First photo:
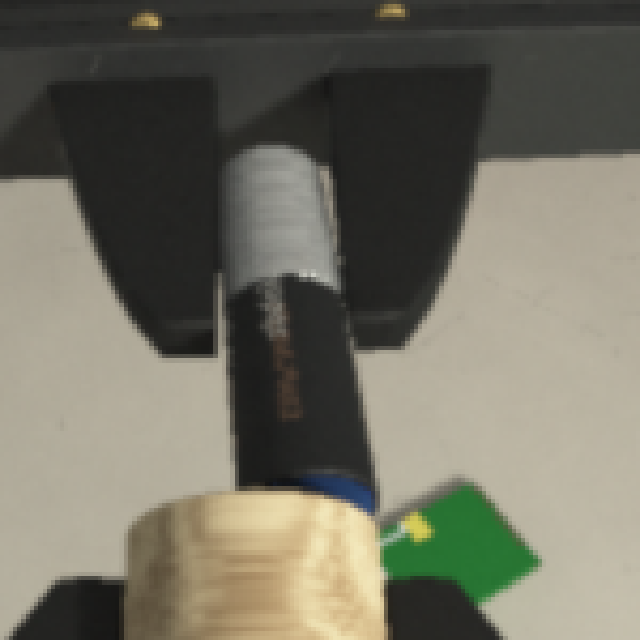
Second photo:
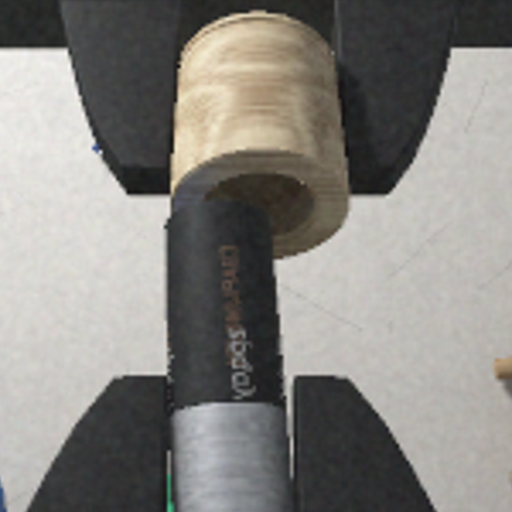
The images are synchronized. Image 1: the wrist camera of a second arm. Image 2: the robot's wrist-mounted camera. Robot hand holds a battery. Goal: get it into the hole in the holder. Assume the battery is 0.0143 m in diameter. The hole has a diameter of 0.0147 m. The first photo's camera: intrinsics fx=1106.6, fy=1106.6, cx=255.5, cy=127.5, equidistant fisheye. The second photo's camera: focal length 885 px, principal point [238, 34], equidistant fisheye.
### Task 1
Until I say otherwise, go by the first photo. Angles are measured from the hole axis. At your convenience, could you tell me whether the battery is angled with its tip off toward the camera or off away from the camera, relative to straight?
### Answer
Toward
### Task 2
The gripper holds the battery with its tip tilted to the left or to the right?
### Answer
The tip is tilted to the right.
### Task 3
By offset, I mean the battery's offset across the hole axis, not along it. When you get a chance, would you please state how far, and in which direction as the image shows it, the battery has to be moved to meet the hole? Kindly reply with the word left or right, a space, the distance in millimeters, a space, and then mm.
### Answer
left 5.8 mm
